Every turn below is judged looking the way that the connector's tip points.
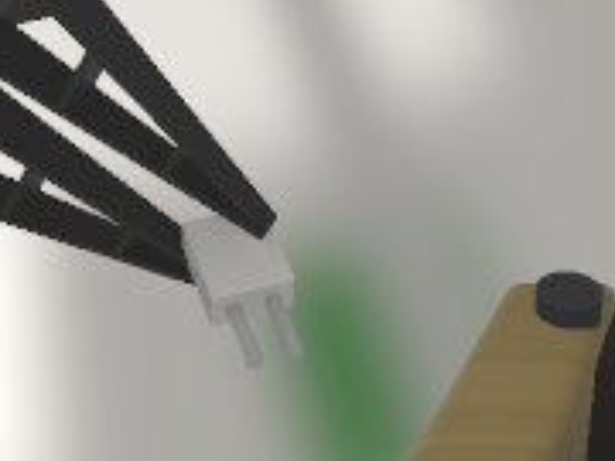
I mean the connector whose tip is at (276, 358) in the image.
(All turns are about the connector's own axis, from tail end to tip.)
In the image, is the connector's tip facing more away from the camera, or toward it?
toward

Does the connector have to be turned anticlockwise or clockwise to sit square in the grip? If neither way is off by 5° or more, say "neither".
anticlockwise

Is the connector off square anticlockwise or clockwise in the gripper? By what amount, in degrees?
clockwise, 26°
